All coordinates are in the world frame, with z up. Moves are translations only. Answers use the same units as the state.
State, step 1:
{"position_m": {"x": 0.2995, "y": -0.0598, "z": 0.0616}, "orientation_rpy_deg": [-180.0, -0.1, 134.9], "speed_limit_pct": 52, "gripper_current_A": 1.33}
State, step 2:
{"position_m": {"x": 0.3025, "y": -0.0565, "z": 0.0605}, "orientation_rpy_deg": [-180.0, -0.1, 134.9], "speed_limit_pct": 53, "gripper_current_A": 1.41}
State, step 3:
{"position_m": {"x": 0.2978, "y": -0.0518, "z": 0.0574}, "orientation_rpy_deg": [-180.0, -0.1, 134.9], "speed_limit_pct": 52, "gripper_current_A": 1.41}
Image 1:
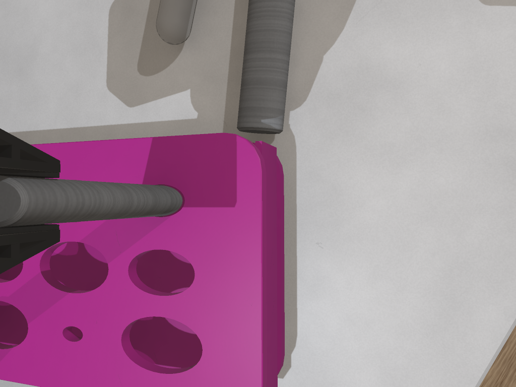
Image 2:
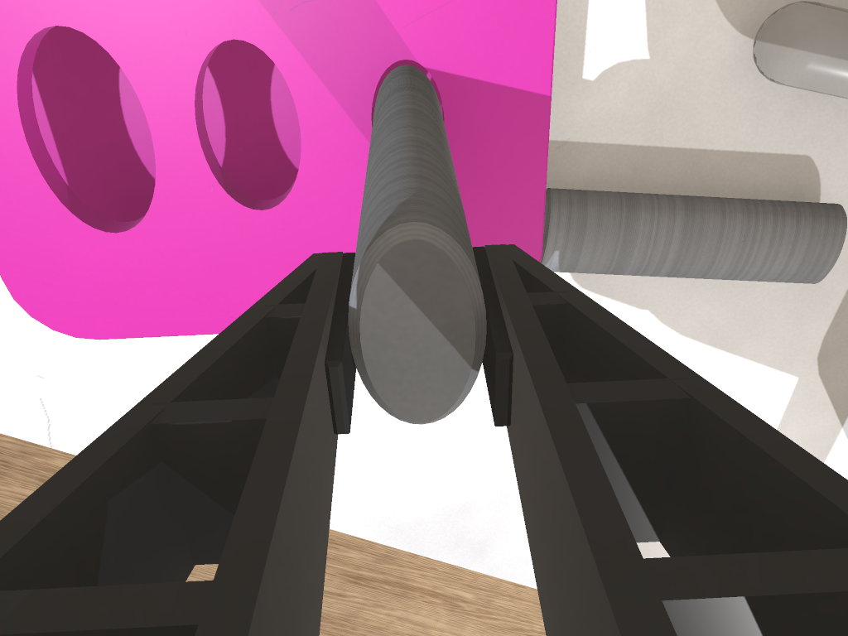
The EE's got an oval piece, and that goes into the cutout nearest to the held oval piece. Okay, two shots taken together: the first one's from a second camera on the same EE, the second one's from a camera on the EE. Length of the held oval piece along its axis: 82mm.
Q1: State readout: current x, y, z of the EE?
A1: {"x": 0.2978, "y": -0.0518, "z": 0.0574}
